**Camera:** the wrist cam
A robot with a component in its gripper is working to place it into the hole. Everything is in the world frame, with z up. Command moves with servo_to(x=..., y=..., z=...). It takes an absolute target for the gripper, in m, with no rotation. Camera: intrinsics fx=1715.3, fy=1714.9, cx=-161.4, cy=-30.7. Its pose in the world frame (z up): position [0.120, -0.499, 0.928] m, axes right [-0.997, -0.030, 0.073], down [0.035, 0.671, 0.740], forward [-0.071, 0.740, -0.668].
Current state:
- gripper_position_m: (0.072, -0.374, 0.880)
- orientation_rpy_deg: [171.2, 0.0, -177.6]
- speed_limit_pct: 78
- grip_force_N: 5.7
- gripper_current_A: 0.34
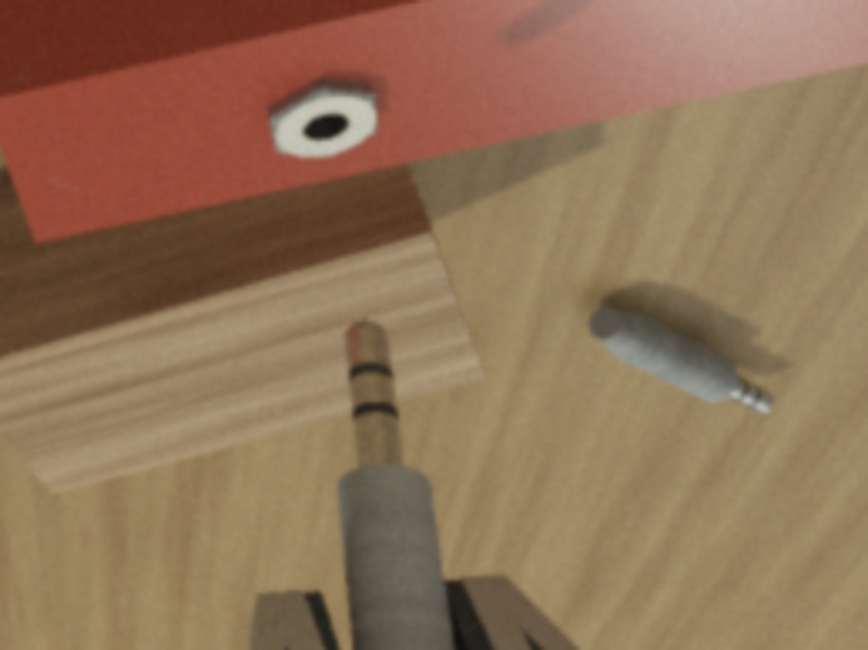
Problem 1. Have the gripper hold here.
servo_to(x=0.072, y=-0.374, z=0.880)

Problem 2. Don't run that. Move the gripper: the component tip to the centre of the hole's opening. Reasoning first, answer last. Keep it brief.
Now at (0.072, -0.374, 0.880)
Move by (0.000, -0.005, -0.017)
x: 0.072 + 0.000 = 0.072
y: -0.374 - 0.005 = -0.379
z: 0.880 - 0.017 = 0.863
Answer: servo_to(x=0.072, y=-0.379, z=0.863)
